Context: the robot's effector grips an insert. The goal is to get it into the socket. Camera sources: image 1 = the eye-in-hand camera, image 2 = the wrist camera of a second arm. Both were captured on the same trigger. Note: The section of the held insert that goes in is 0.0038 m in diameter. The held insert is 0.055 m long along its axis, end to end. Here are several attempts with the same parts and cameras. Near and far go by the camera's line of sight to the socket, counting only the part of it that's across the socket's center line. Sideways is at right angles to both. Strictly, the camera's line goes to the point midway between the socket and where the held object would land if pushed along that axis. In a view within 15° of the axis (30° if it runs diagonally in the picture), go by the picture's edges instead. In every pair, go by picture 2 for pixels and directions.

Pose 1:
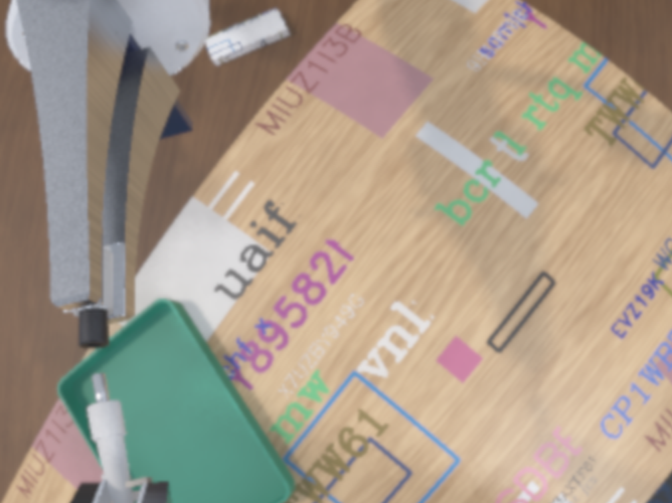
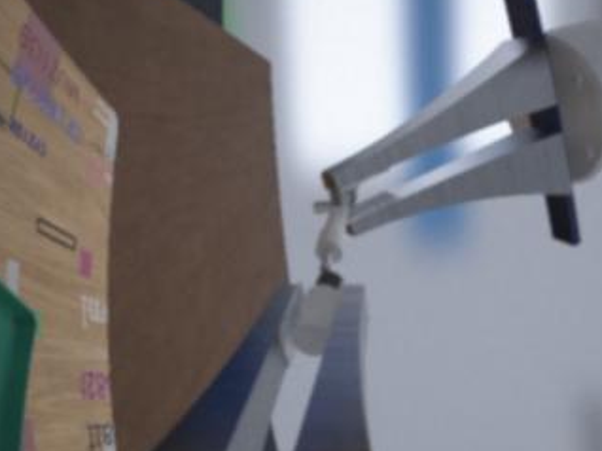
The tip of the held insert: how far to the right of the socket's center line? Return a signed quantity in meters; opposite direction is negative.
-0.0031

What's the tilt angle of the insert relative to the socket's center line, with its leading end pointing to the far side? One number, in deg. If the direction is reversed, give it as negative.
6

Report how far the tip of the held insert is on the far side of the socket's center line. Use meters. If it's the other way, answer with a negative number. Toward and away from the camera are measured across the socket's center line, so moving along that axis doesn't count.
0.0025

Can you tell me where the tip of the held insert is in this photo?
(324,270)

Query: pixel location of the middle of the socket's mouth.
(330,281)

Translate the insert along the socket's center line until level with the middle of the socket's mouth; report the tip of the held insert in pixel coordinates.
(319,284)

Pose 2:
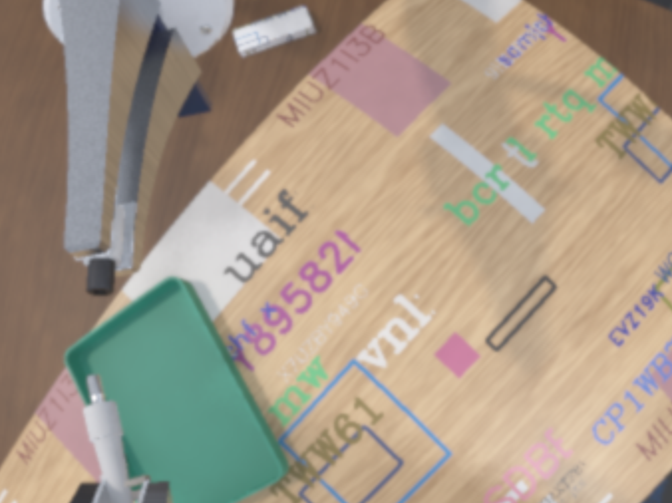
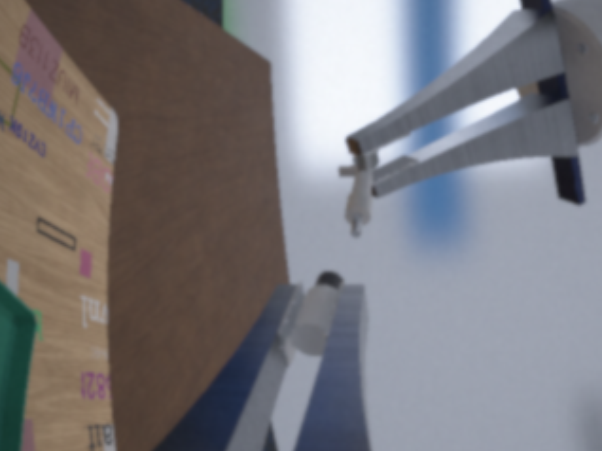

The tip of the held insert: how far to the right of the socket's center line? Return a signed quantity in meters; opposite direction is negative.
0.0028

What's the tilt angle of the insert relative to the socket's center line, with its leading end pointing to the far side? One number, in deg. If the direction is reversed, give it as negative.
12

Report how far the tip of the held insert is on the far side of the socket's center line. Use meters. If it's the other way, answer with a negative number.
-0.0027

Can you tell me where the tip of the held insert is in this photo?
(355,234)

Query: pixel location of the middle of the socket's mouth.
(330,281)

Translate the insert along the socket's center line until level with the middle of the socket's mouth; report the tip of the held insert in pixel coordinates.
(341,278)
